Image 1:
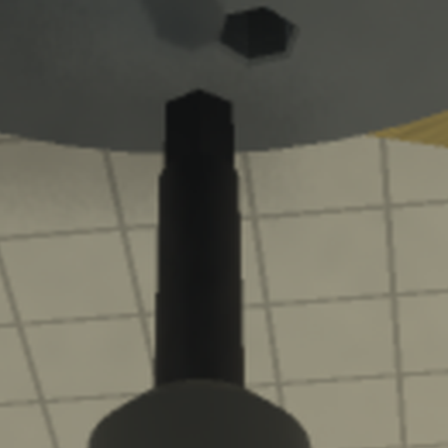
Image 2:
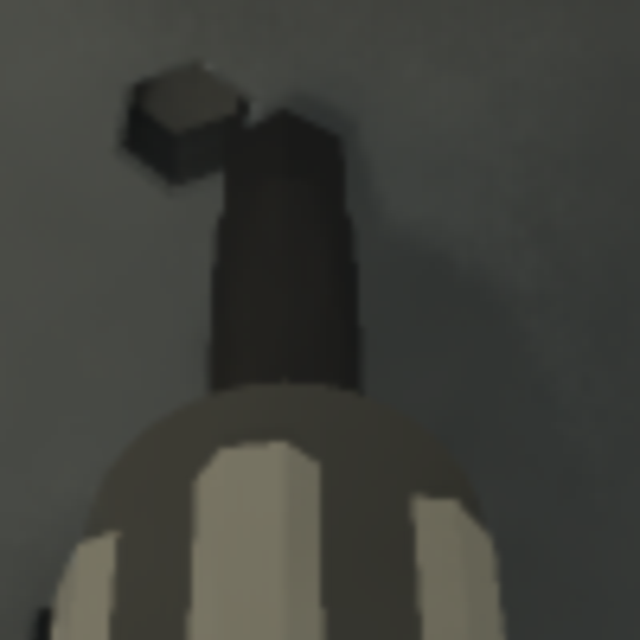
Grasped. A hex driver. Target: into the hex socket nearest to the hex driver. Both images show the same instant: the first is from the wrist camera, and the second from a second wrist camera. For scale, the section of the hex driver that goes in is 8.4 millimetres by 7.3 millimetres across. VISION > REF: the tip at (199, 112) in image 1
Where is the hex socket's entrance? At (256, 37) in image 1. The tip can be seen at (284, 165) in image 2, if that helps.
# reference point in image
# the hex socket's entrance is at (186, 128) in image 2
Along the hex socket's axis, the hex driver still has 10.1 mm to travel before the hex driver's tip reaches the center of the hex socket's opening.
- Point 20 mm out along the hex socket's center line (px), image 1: (255, 176)
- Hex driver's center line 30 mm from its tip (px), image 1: (199, 337)
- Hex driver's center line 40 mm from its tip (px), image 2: (285, 525)
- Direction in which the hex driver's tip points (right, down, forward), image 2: [-0.01, -0.47, 0.88]
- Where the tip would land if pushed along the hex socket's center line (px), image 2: (279, 105)
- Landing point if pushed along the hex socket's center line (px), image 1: (201, 45)
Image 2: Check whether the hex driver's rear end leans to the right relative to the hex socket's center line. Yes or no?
No
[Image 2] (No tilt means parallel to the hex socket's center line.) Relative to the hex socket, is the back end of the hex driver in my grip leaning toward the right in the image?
No
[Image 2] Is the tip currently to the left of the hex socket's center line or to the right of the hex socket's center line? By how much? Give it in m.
Right, 0.0062 m
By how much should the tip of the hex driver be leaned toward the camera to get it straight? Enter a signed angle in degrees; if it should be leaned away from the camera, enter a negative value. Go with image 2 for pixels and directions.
-4°
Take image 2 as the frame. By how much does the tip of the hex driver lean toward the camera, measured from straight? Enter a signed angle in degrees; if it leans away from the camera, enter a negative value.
4°
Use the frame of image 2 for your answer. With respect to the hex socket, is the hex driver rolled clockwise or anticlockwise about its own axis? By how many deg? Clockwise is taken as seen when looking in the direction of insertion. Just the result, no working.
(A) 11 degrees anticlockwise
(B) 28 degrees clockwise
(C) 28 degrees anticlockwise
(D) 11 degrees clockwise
A
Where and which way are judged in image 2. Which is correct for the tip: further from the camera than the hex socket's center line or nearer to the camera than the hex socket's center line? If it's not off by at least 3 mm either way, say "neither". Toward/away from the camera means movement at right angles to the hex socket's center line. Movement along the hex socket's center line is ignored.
neither
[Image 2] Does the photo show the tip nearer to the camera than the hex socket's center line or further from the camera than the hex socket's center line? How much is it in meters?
Nearer, 0.0014 m
